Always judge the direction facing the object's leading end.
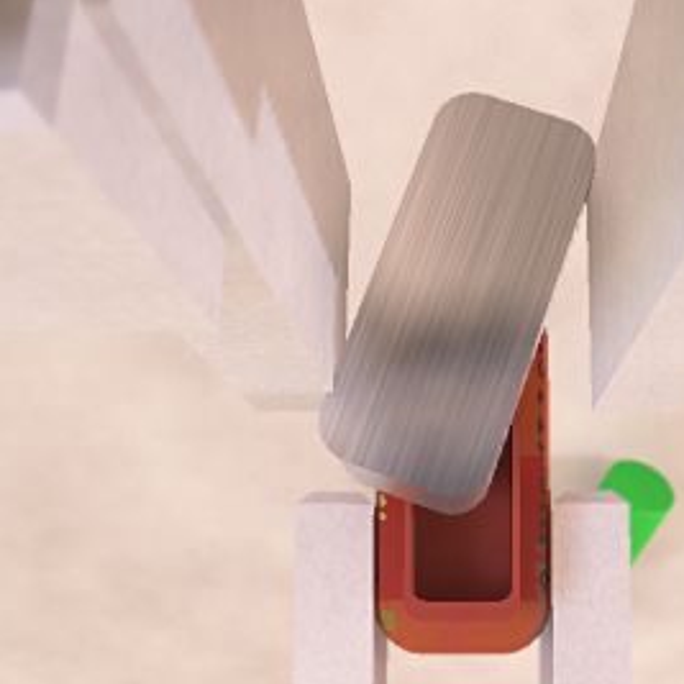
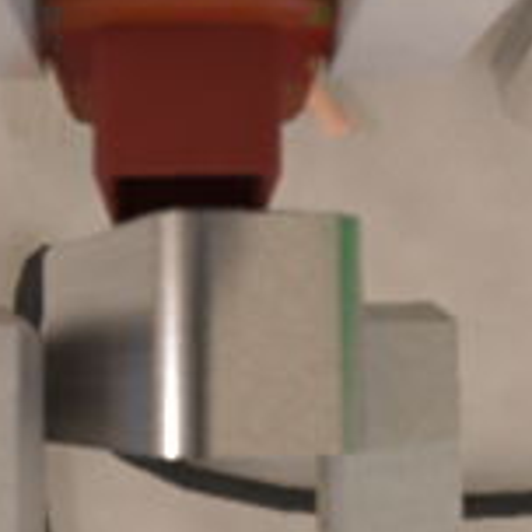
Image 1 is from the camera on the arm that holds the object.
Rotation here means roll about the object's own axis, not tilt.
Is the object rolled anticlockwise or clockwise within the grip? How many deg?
19° anticlockwise

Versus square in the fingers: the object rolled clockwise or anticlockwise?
Anticlockwise
